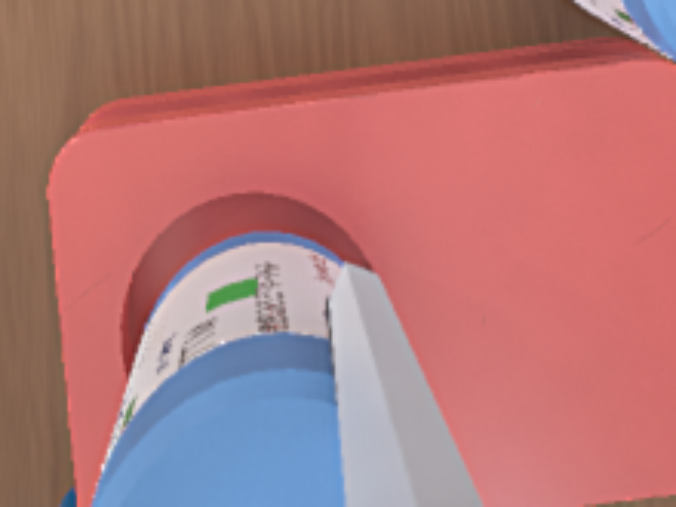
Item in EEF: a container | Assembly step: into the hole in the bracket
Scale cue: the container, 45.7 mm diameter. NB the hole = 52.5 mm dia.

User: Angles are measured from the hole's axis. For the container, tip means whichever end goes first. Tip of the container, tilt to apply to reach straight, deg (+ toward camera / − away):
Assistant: 11.4°
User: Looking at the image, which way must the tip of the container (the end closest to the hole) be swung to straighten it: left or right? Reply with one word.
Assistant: right
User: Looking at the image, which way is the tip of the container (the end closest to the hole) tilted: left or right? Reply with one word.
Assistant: left
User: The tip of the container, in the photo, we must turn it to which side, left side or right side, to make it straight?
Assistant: right
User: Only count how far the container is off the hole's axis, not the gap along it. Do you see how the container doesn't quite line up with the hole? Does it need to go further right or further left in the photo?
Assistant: It needs to go further left.
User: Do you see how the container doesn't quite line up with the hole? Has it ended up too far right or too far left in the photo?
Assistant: It's ended up too far right.
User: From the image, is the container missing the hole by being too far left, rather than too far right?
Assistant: No
